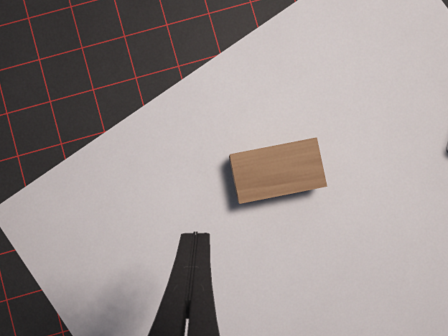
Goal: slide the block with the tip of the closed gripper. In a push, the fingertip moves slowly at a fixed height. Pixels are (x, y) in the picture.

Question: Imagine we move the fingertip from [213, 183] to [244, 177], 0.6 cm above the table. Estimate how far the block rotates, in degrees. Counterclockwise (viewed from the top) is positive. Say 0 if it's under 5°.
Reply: 0
